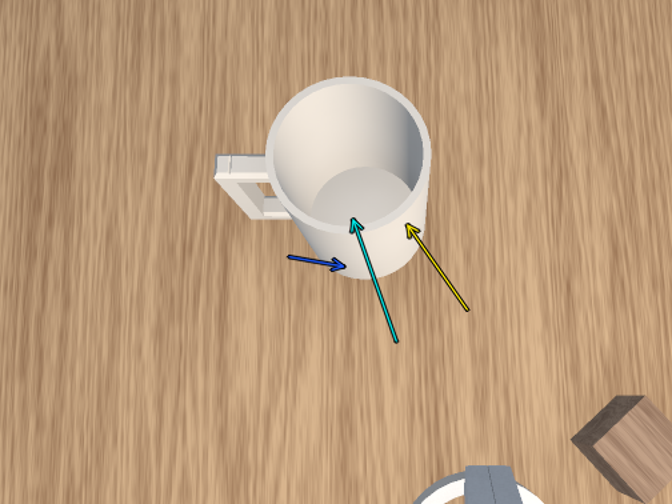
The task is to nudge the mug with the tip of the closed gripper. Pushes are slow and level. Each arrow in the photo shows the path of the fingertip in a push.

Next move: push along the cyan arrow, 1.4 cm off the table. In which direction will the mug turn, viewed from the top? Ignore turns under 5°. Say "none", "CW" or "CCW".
none
